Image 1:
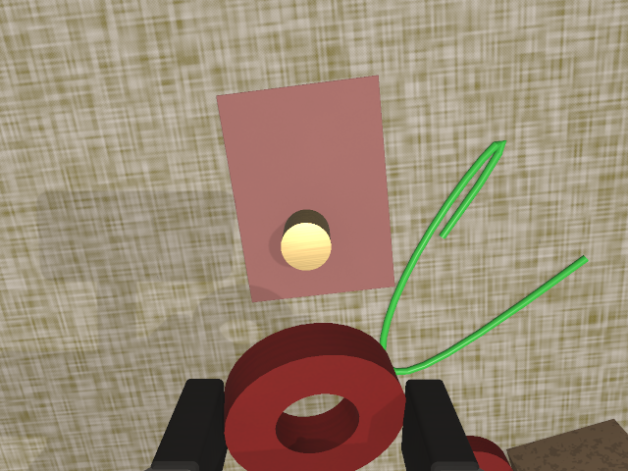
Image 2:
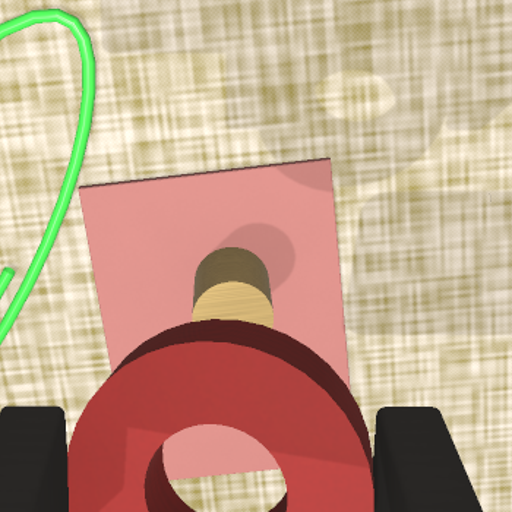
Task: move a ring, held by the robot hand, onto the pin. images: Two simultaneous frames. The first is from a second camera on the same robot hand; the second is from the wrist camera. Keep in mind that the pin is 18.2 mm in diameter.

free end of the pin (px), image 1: (306, 247)
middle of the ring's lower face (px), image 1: (310, 389)
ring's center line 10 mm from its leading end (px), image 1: (317, 422)
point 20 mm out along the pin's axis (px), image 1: (305, 267)
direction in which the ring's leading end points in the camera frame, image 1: [-0.16, -0.48, 0.86]
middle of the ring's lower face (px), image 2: (227, 458)
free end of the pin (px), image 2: (233, 318)
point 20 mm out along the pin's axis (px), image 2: (234, 366)
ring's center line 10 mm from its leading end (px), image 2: (215, 492)
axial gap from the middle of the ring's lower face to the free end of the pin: 66.6 mm
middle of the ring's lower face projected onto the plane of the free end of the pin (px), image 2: (224, 263)
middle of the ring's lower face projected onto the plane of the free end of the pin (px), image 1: (311, 281)
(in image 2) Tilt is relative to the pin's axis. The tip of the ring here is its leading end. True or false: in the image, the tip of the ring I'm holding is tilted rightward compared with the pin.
True
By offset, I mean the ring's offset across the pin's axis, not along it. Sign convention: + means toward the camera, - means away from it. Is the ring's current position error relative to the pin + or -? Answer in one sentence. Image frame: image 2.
The error is +.
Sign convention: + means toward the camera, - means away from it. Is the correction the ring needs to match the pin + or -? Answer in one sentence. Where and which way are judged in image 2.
The correction is -.
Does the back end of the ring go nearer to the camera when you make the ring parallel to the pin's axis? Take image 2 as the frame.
no
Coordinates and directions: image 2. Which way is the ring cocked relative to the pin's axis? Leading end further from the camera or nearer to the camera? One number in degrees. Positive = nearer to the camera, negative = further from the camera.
-12
